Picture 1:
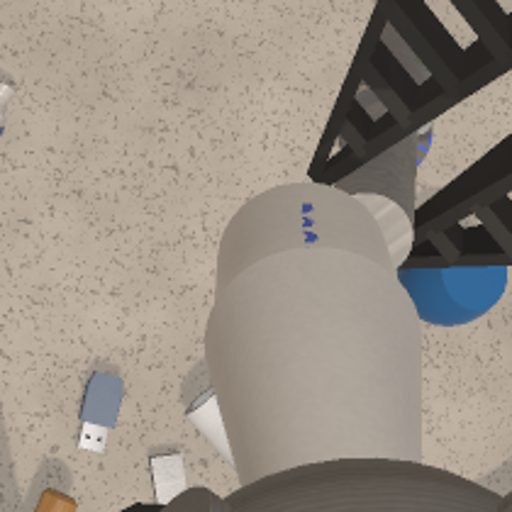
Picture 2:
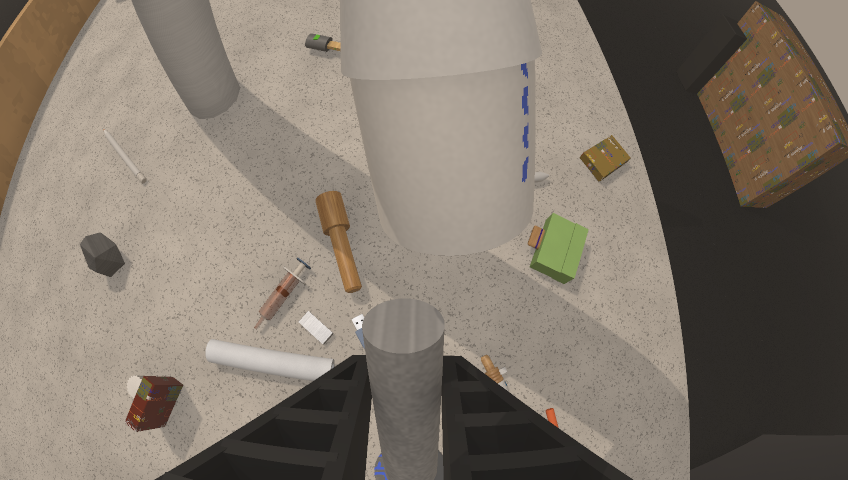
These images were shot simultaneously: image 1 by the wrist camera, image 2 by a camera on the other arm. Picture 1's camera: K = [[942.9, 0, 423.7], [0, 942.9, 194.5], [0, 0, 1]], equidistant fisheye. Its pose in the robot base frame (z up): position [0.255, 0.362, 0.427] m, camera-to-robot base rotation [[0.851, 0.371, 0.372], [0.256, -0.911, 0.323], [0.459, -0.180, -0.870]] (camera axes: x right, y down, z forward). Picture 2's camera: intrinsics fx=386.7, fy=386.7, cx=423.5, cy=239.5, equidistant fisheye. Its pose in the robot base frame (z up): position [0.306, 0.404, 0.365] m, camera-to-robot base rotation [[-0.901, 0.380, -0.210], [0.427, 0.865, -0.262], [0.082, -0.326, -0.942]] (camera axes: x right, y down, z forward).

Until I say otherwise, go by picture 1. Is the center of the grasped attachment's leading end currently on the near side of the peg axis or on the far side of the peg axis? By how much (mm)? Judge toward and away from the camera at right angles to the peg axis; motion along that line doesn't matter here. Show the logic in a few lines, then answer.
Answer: Picture 1: leading end at (302, 261), peg at (367, 236)
Picture 2: leading end at (456, 208), peg at (403, 323)
Let g be the gap along the axis, d the offset away from picture 1's camera, and s the offset to the right in picture 1
s ≈ -7.8 mm
In picture 1 it looks 4.5 mm out along the axis: 0.39 g + 0.92 d + 0.07 s = 4.5
In picture 2 it looks 15.6 mm out along the axis: 0.74 g + 0.56 d - 0.37 s = 15.6
Solving: g = 19.2 mm, d = -2.6 mm
So: 2.6 mm to the near side
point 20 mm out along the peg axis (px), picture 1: (357, 297)
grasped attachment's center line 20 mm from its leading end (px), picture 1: (312, 340)
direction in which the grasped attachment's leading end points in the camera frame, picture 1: [-0.17, -0.36, 0.92]
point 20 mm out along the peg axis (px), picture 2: (398, 210)
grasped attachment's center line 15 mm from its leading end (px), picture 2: (446, 105)
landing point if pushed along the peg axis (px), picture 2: (451, 313)
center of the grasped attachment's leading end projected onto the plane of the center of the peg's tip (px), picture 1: (319, 206)

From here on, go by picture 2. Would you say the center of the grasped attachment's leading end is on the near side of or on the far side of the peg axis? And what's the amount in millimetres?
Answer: 2.6 mm to the far side

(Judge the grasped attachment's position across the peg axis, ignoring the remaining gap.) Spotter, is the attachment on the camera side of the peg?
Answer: No
